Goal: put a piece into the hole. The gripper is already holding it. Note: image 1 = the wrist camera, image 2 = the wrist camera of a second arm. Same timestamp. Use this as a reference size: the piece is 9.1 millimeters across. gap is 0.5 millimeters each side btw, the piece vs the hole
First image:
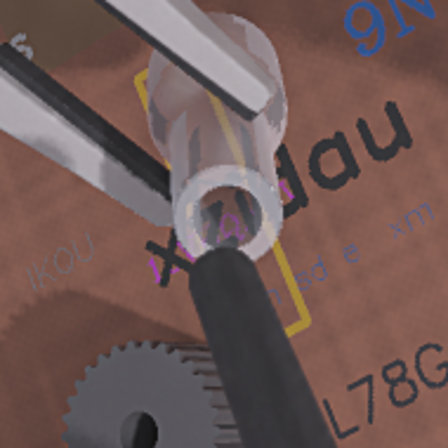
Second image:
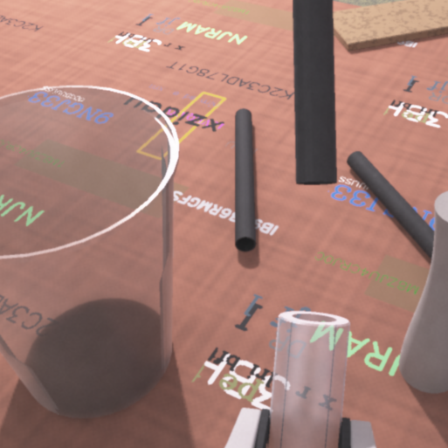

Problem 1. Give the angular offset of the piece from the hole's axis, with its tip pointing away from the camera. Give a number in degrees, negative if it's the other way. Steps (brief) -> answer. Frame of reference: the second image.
Tip at (316, 183)
30 mm back along its center line: (313, 49)
If it were straight, that would be at (328, 47)
The difference has a component of 1.7 px away from the camera
At about 1.02 px/mm, that's 1.7 / 1.02 = 1.7 mm
Its rear end leans asin(1.7 / 30) = 3° that way, so its tip points towards the camera
Answer: -3

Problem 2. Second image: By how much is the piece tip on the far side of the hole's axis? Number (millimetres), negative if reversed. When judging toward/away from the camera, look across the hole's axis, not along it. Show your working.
The second image: tip at (316, 183), hole at (314, 317)
The first image: tip at (223, 279), hole at (227, 217)
Let g be the gap along the axis, d the offset away from the second image's camera, and s the offset to the right in the second image
s ≈ -2.1 mm
In the second image it looks 29.0 mm out along the axis: 0.99 g + 0.17 d = 29.0
In the first image it looks -1.4 mm across the axis (right is positive): 0.75 d - 0.66 s = -1.4
Solving: g = 29.9 mm, d = -3.7 mm
Answer: -3.7

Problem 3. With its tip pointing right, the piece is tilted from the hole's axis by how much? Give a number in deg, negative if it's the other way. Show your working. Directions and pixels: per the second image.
Tip at (316, 183)
30 mm back along its center line: (313, 49)
If it were straight, that would be at (328, 47)
The difference has a component of 14.7 px left
At about 4.51 px/mm, that's 14.7 / 4.51 = 3.3 mm
Its rear end leans asin(3.3 / 30) = 6° that way, so its tip points right
Answer: +6
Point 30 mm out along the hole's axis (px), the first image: (236, 307)
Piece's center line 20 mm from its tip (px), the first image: (247, 340)
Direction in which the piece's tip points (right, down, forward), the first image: [-0.19, -0.23, 0.95]
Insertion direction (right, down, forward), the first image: [-0.08, -0.29, 0.95]
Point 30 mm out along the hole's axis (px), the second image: (326, 184)
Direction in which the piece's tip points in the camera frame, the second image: [0.02, 1.00, -0.08]
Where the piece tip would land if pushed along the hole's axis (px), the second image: (304, 319)
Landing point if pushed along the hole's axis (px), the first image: (215, 192)
